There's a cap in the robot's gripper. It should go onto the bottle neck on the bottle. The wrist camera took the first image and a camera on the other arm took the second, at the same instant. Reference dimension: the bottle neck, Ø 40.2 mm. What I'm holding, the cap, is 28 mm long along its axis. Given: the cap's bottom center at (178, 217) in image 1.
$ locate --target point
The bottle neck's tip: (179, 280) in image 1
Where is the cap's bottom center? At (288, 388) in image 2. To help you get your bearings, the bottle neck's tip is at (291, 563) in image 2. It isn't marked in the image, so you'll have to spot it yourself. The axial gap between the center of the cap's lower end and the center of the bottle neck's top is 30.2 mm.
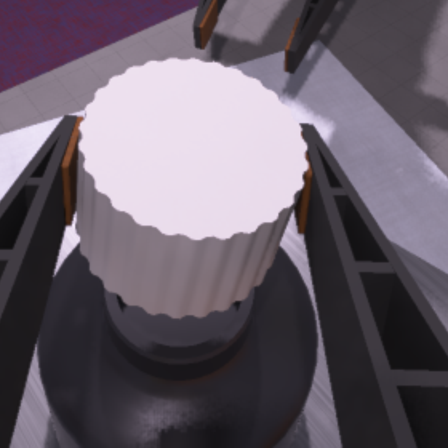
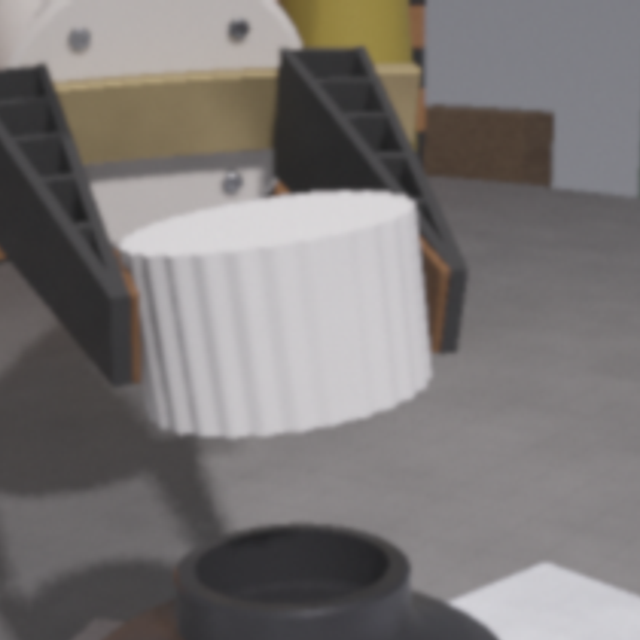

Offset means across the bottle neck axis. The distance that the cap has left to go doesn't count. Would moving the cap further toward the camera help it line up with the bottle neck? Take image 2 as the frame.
Yes
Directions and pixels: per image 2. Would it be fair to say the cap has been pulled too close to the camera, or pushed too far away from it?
pushed
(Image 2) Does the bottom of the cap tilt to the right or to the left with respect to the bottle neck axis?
Right
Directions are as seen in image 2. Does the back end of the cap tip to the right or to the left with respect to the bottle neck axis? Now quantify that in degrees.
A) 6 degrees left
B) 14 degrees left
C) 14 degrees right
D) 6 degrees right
A
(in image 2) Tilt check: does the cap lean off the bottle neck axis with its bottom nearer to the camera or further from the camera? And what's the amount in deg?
Further, 1 degree
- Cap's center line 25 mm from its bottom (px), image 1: (193, 145)
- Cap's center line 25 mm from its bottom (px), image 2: (268, 238)
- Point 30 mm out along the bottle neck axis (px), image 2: (286, 392)
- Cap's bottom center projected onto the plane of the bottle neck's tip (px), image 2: (293, 559)
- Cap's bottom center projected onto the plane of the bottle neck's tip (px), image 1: (176, 286)
